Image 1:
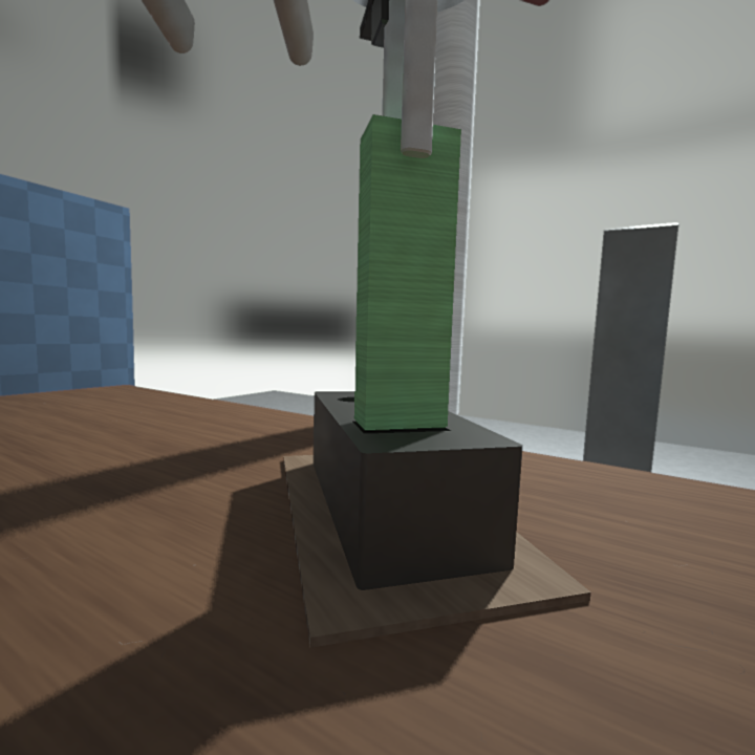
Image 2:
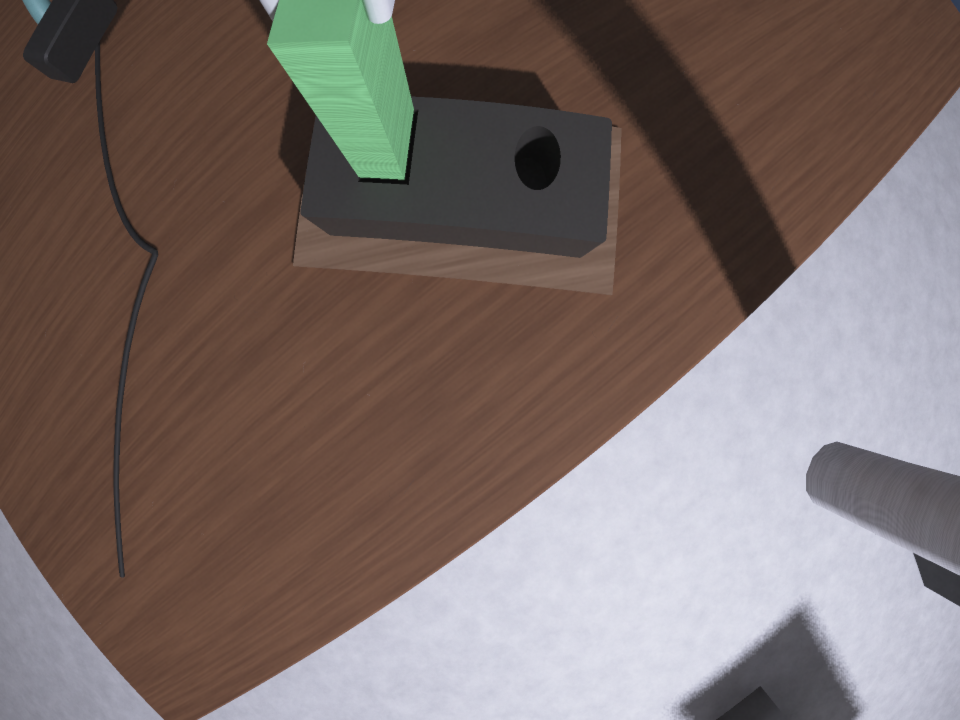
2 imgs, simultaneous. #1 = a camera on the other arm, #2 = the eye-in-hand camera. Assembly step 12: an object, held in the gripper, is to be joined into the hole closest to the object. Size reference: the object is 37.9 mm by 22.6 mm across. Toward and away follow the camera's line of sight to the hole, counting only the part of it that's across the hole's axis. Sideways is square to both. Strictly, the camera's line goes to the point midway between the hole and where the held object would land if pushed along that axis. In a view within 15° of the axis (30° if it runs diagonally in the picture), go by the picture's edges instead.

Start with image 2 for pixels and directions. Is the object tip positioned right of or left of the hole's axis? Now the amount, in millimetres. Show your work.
Tip at [386, 142], hole at [388, 144]
Gap along the axis ≈ 1.6 mm
Pushed straight in, it lands at [386, 143]
Its miss has a component of 0.8 px left
Scale that way ≈ 2.03 px/mm
Offset = 0.8 / 2.03 = 0.4 mm
Final answer: left, 0.4 mm
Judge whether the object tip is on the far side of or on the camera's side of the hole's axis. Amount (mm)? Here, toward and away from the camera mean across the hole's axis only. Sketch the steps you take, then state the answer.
Image 2: tip at [386, 142], hole at [388, 144]
Image 1: tip at [399, 422], hole at [400, 425]
Let g be the gap along the axis, d the offset away from image 2's camera, and s the offset to the right in image 2
s ≈ -0.4 mm
In image 2 it looks 1.5 mm out along the axis: 0.38 g + 0.92 d = 1.5
In image 1 it looks 1.3 mm out along the axis: 0.97 g - 0.16 d + 0.15 s = 1.3
Solving: g = 1.6 mm, d = 1.0 mm
Final answer: far side, 1.0 mm
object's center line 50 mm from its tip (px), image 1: [403, 313]
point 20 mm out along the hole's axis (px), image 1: [401, 383]
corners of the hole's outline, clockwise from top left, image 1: [351, 420], [430, 419], [451, 430], [363, 433]
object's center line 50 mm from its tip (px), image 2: [368, 98]
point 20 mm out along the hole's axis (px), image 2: [382, 129]
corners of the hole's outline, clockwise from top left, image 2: [369, 107], [418, 109], [408, 184], [358, 182]
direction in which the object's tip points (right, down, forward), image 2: [-0.01, -0.04, 1.00]
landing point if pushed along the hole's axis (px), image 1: [399, 426]
